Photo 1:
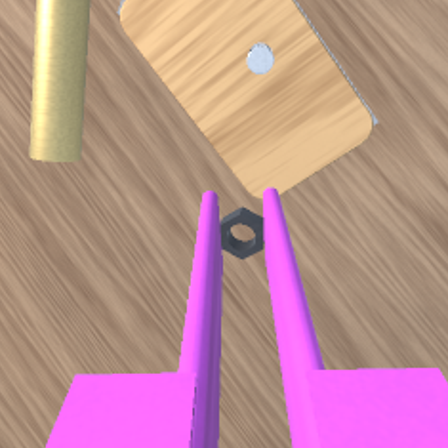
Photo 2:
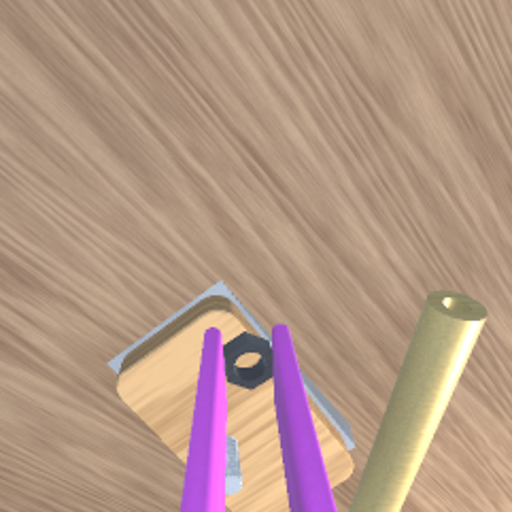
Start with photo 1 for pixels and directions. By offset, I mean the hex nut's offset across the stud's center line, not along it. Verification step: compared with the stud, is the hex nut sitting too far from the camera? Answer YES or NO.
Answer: YES
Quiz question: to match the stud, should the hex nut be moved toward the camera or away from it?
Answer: Toward it
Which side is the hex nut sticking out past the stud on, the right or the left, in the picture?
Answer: left
